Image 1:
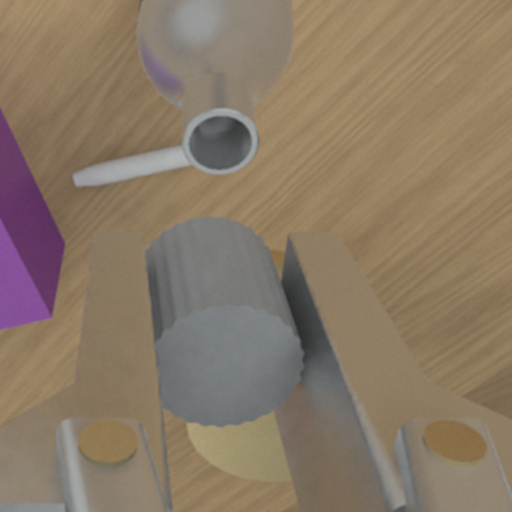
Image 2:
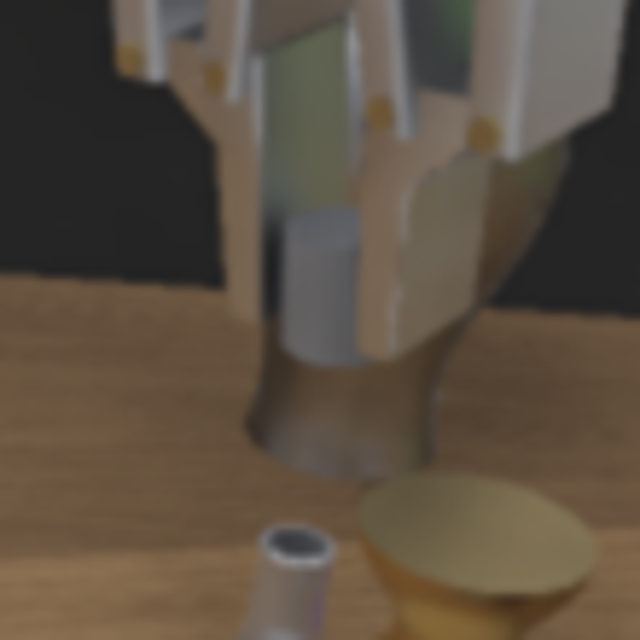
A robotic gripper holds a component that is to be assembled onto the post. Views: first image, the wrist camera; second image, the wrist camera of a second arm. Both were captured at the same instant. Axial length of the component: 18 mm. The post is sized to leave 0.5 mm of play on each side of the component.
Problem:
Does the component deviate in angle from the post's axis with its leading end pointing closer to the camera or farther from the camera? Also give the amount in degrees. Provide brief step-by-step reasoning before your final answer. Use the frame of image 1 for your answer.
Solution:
If it were straight, the component would be seen about 39° from end-on
It's seen about 34° from end-on
Its rear end leans 39 - 34 = 5° closer to the camera, so its leading end points farther from the camera
Final answer: farther, 5°
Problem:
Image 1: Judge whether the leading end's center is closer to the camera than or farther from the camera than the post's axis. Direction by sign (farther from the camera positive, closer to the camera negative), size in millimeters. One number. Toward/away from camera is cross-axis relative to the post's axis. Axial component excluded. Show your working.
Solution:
Image 1: leading end at (205, 275), post at (220, 143)
Image 2: leading end at (339, 341), post at (298, 543)
Let g be the gap along the axis, d the offset away from image 1's camera, and s the offset to the right in image 1
s ≈ -2.7 mm
In image 1 it looks 15.6 mm out along the axis: 0.51 g + 0.86 d + 0.02 s = 15.6
In image 2 it looks 29.8 mm out along the axis: 0.87 g + 0.45 d + 0.19 s = 29.8
Solving: g = 36.7 mm, d = -3.5 mm
Final answer: -3.5
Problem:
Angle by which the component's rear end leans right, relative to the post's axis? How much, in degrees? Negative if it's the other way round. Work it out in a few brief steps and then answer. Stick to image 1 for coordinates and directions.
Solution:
Leading end at (205, 275)
10 mm back along its center line: (215, 325)
If it were straight, that would be at (206, 331)
The difference has a component of 9.6 px right
At about 9.02 px/mm, that's 9.6 / 9.02 = 1.1 mm
Its rear end leans asin(1.1 / 10) = 6° that way, so its leading end points left
Final answer: 6
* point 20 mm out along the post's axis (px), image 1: (224, 218)
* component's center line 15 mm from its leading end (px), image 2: (342, 245)
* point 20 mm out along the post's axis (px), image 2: (317, 429)
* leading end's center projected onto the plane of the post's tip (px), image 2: (303, 558)
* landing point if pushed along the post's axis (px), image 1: (201, 125)
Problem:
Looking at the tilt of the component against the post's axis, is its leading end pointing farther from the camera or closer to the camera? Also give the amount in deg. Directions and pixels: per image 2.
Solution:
farther, 2°
